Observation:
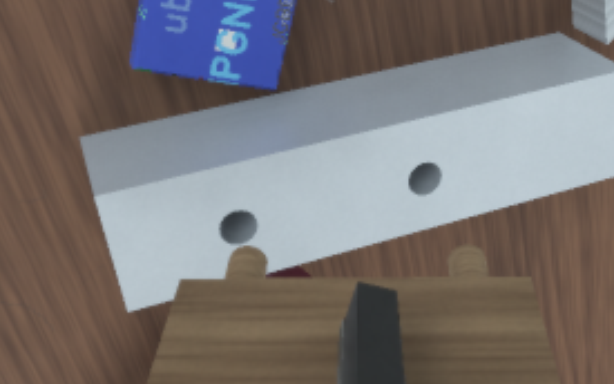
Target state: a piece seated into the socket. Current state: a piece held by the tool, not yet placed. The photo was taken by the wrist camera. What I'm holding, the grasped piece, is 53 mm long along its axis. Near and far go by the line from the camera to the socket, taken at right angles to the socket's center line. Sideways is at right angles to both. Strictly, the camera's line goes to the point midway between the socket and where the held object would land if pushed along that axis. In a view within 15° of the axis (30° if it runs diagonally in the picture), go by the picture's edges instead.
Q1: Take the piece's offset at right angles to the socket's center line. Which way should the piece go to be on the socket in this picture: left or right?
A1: right

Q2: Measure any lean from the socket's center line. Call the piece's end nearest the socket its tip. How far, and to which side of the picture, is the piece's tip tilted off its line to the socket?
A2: 18° to the right

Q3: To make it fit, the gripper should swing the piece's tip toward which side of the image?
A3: Left

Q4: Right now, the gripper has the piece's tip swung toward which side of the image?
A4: Right

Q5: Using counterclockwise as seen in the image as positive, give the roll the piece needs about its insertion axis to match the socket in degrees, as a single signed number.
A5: 5

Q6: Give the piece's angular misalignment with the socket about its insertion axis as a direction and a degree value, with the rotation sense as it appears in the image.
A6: clockwise 5 deg
